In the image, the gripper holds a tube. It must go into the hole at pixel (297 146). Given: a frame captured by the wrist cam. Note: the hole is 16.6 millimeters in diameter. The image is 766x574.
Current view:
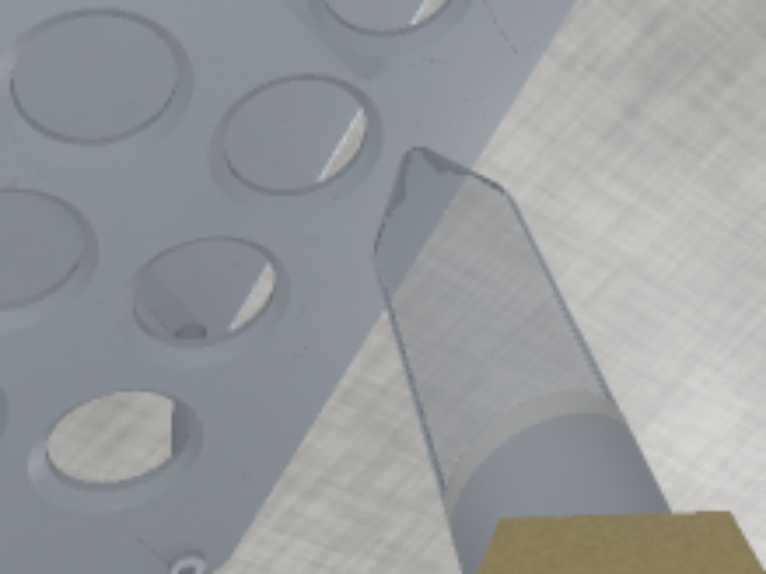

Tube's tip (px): [417, 161]
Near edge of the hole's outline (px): [284, 89]
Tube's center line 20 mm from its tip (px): [462, 277]
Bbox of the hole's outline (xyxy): [224, 87, 368, 204]
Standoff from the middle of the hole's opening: 6.0 mm
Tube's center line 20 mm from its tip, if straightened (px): [452, 288]
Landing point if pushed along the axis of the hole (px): [408, 130]
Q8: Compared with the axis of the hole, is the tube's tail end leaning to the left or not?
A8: No
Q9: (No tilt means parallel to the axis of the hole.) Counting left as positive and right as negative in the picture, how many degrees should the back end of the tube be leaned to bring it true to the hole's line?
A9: 4°
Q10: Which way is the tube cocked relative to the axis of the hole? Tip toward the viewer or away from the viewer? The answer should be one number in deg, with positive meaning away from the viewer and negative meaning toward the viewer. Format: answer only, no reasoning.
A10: 3
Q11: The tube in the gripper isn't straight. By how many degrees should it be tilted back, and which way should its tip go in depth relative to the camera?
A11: 3°, tip toward the camera
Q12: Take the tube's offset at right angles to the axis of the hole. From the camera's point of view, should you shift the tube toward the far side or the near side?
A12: The near side
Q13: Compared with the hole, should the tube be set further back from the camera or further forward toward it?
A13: Further forward
